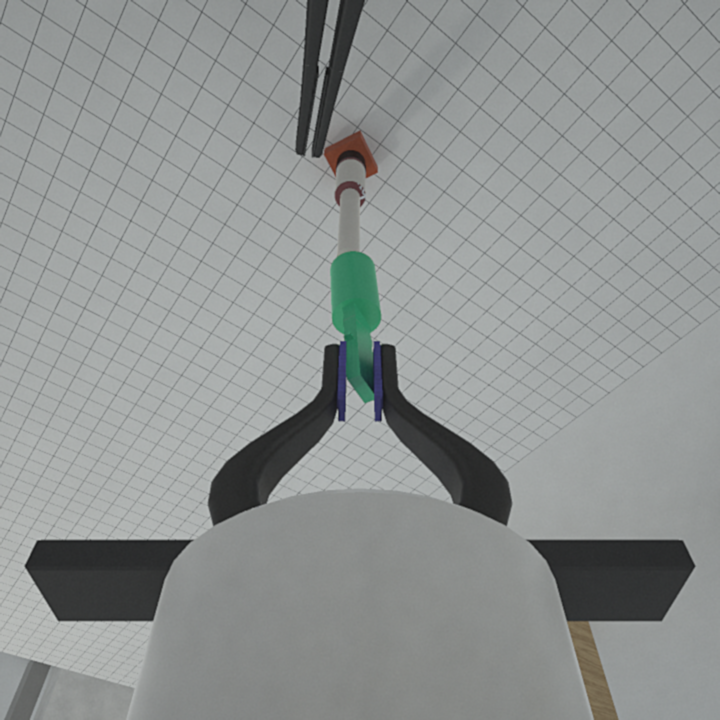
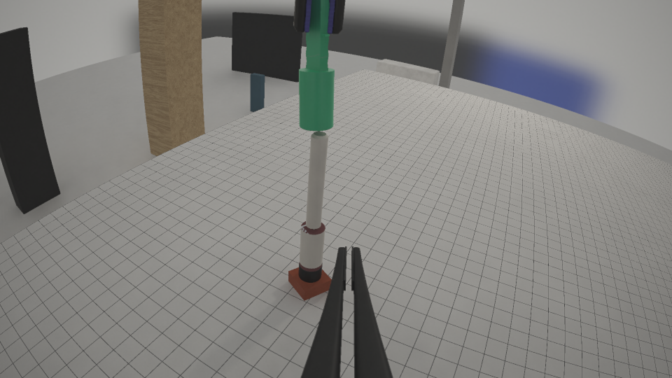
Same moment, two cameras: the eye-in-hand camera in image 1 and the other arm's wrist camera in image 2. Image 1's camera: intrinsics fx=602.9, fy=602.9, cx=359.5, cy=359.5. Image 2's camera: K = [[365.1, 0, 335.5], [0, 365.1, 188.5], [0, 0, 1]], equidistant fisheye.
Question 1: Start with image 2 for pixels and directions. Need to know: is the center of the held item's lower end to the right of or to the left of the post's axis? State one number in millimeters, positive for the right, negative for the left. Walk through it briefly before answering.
Leading end at (316, 126), post at (320, 133)
Gap along the axis ≈ 2.4 mm
Pushed straight on, it lands at (316, 131)
Its miss has a component of 4.1 px to the left
Scale that way ≈ 2.4 px/mm
Offset = 4.1 / 2.4 = 1.7 mm
Answer: -1.7
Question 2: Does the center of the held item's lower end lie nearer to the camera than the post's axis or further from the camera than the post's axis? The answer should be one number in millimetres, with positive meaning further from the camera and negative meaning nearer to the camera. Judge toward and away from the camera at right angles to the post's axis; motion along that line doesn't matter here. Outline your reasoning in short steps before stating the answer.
Image 2: leading end at (316, 126), post at (320, 133)
Image 1: leading end at (352, 269), post at (348, 259)
Let g be the gap along the axis, d the offset away from image 2's camera, and s the offset to the right in image 2
s ≈ -1.7 mm
In image 2 it looks 3.0 mm out along the axis: 0.93 g + 0.38 d = 3.0
In image 1 it looks 3.1 mm out along the axis: 0.49 g + 0.87 d - 0.09 s = 3.1
Solving: g = 2.4 mm, d = 2.0 mm
Answer: 2.0
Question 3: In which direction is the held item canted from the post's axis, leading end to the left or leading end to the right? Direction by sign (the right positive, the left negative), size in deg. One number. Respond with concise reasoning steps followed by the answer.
Leading end at (316, 126)
30 mm back along its center line: (316, 54)
If it were straight, that would be at (321, 55)
The difference has a component of 5.1 px to the left
At about 2.56 px/mm, that's 5.1 / 2.56 = 2.0 mm
Its rear end leans asin(2.0 / 30) = 4° that way, so its leading end points to the right
Answer: 4
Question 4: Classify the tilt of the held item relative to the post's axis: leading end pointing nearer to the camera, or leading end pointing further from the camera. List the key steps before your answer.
If it were straight, the held item would be seen about 69° from end-on
It's seen about 73° from end-on
Its rear end leans 73 - 69 = 4° further from the camera, so its leading end points nearer to the camera
Answer: nearer
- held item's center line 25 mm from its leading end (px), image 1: (356, 320)
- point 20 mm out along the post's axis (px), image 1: (347, 294)
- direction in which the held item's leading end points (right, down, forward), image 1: [-0.06, -0.68, 0.73]
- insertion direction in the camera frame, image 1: [0.00, -0.63, 0.78]
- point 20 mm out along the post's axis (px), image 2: (323, 87)
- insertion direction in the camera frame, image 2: [-0.09, 0.86, 0.51]
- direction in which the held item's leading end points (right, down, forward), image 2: [-0.02, 0.89, 0.45]
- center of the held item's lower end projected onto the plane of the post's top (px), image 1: (352, 265)
